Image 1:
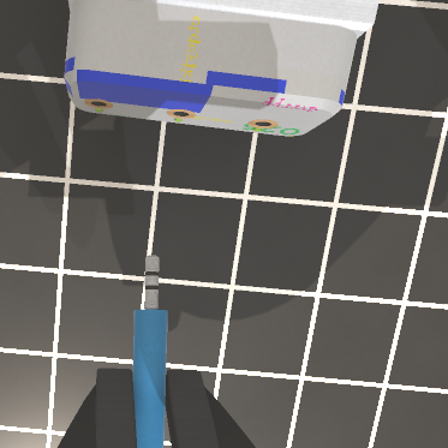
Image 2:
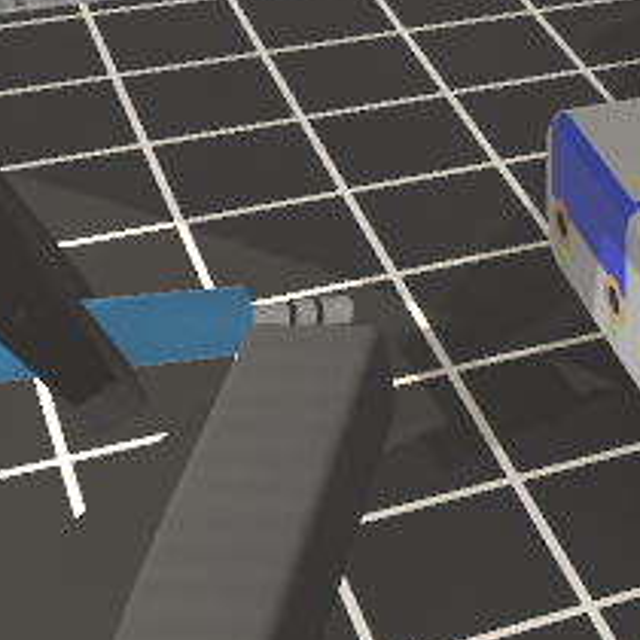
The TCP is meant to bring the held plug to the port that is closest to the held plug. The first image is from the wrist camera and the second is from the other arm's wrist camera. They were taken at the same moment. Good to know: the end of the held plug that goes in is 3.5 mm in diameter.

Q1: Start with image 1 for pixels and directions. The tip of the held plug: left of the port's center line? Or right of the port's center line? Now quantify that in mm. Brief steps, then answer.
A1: Tip at [152, 255], port at [181, 113]
Gap along the axis ≈ 35.5 mm
Pushed straight in, it lands at [173, 106]
Its miss has a component of 8.4 px left
Scale that way ≈ 4.08 px/mm
Offset = 8.4 / 4.08 = 2.1 mm
Answer: left, 2.1 mm

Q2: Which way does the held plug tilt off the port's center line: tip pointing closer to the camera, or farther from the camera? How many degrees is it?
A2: farther, 10°

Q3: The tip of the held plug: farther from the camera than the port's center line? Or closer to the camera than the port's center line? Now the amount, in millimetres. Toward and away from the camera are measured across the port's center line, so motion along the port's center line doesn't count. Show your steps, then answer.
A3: Image 1: tip at [152, 255], port at [181, 113]
Image 2: tip at [350, 308], port at [613, 300]
Let g be the gap along the axis, d the offset away from image 1's camera, and s the offset to the right in image 1
s ≈ -2.1 mm
In image 1 it looks 32.7 mm out along the axis: 0.96 g + 0.27 d = 32.7
In image 2 it looks -5.8 mm across the axis (down is positive): 0.86 d + 0.51 s = -5.8
Solving: g = 35.6 mm, d = -5.5 mm
Answer: closer, 5.5 mm

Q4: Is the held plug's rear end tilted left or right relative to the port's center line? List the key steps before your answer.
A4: Tip at [152, 255]
30 mm back along its center line: [149, 372]
If it were straight, that would be at [136, 368]
The difference has a component of 13.2 px right
At about 3.78 px/mm, that's 13.2 / 3.78 = 3.5 mm
Its rear end leans asin(3.5 / 30) = 7° that way, so its tip points left
Answer: right
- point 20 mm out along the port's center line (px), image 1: [168, 196]
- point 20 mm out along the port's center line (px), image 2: [473, 329]
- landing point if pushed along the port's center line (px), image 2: [607, 257]

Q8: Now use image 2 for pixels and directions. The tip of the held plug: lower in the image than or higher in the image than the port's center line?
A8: higher
